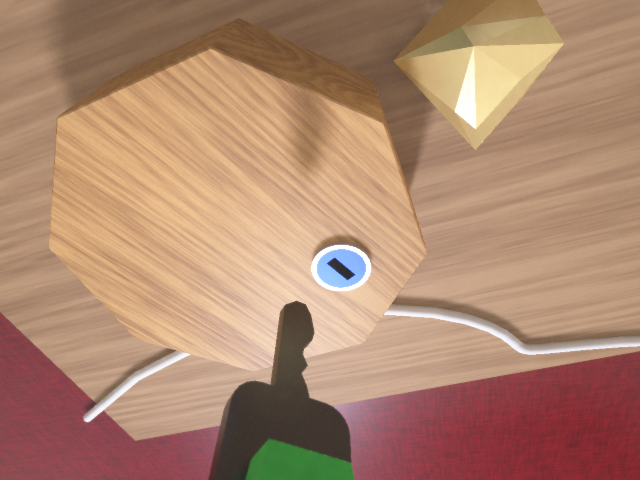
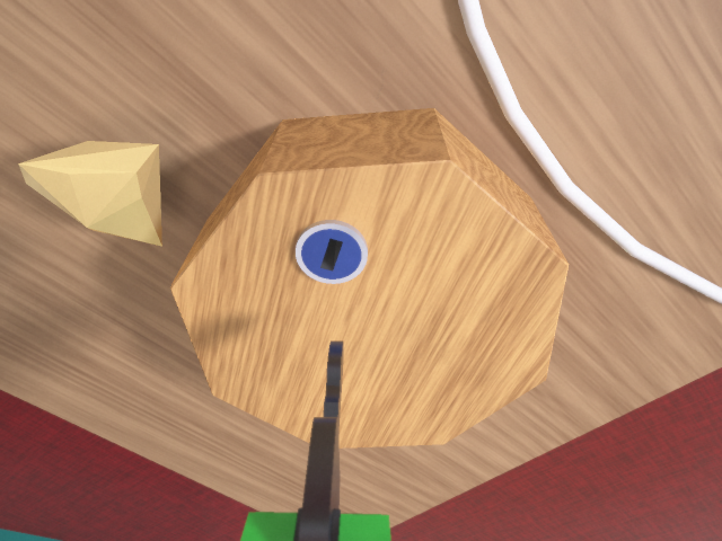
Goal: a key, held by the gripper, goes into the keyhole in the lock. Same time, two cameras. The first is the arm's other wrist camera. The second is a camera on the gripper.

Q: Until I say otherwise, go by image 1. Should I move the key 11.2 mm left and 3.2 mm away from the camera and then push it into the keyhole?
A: No. That move goes the wrong way. Twist the key 17° clockwise, as seen from its rear end. Shift the key 11.2 mm right and 3.2 mm away from the camera. Then push it straight in.
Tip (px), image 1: [298, 305]
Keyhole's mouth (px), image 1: [341, 269]
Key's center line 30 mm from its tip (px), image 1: [289, 413]
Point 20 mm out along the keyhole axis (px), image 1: [342, 319]
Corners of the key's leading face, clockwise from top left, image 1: [296, 300], [305, 304], [300, 311], [291, 307]
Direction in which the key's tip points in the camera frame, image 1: [0.01, -0.59, 0.81]
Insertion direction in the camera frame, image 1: [0.01, -0.59, 0.81]
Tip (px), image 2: [337, 345]
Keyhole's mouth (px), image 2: [331, 255]
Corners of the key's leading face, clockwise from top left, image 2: [330, 340], [343, 340], [343, 349], [331, 349]
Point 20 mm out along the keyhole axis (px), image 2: [324, 308]
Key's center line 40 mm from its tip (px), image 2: [322, 523]
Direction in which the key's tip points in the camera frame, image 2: [0.01, -0.59, 0.81]
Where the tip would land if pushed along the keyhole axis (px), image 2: [341, 292]
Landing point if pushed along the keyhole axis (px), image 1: [302, 259]
